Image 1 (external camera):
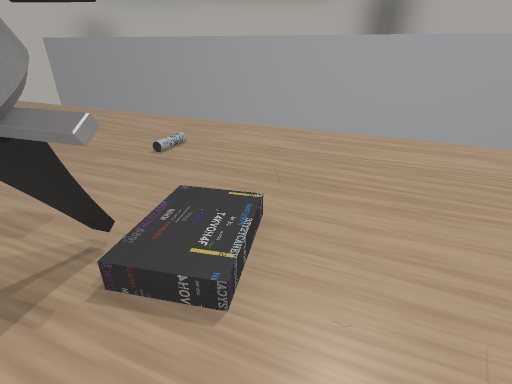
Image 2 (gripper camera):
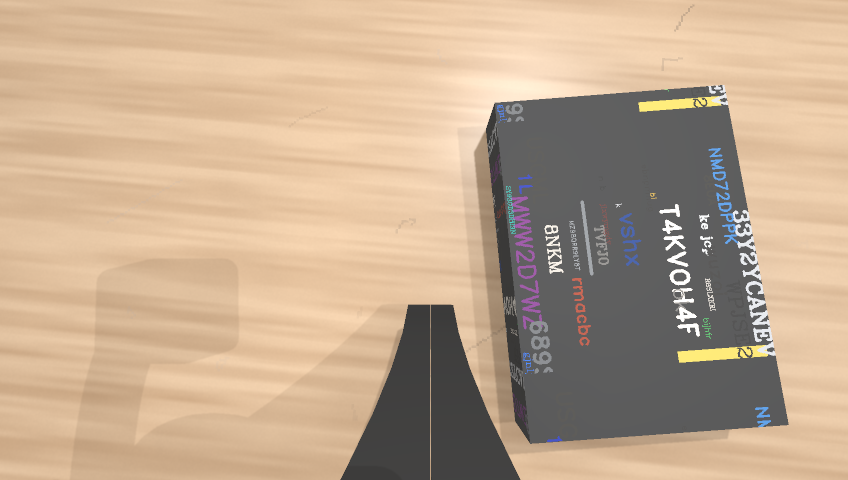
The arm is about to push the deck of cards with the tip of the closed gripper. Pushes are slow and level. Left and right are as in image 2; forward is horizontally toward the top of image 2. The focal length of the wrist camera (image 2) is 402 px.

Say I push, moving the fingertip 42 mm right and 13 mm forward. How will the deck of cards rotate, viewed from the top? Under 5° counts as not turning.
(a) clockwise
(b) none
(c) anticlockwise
b
